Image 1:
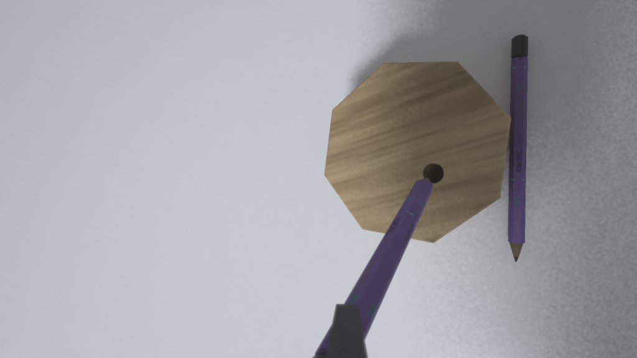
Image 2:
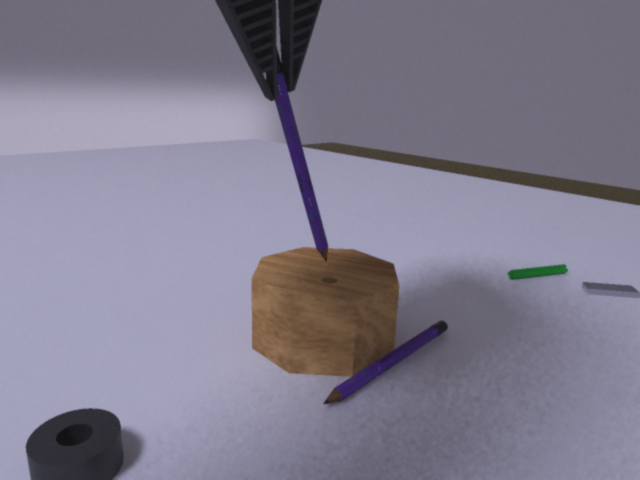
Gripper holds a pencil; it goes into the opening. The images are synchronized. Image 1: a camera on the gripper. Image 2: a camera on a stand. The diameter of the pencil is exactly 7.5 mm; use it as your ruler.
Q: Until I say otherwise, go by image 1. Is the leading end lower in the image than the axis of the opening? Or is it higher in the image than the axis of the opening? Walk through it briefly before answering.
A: Leading end at (427,178), opening at (433,173)
Gap along the axis ≈ 11.7 mm
Pushed straight in, it lands at (432,179)
Its miss has a component of 6.1 px toward the bottom of the picture
Scale that way ≈ 2.22 px/mm
Offset = 6.1 / 2.22 = 2.7 mm
So: lower

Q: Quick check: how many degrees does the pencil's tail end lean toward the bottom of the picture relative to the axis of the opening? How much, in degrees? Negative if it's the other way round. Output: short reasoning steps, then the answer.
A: Leading end at (427,178)
50 mm back along its center line: (399,233)
If it were straight, that would be at (401,174)
The difference has a component of 60.1 px toward the bottom of the picture
At about 3.31 px/mm, that's 60.1 / 3.31 = 18.2 mm
Its tail end leans asin(18.2 / 50) = 21° that way, so its leading end points toward the top of the picture
So: +21

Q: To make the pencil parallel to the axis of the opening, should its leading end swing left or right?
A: left

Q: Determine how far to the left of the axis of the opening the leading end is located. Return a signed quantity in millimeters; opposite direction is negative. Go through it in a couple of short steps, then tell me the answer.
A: Leading end at (427,178), opening at (433,173)
Gap along the axis ≈ 11.7 mm
Pushed straight in, it lands at (432,179)
Its miss has a component of 1.0 px left
Scale that way ≈ 2.31 px/mm
Offset = 1.0 / 2.31 = 0.4 mm
So: +0.4
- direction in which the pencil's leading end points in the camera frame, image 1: [0.44, -0.33, 0.84]
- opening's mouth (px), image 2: (329,280)
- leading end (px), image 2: (326,261)
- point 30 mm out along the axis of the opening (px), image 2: (331,227)
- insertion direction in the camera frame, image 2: [-0.03, 0.95, 0.30]
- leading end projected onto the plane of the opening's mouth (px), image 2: (325,281)

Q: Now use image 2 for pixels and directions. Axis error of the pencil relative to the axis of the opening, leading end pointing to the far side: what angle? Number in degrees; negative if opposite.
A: +16

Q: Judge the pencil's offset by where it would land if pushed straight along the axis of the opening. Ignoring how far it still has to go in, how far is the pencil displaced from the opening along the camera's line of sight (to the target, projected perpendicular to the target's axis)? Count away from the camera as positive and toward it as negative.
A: -1.9 mm

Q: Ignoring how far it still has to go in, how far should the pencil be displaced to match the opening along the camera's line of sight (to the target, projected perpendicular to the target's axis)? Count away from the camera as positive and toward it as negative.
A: +1.9 mm
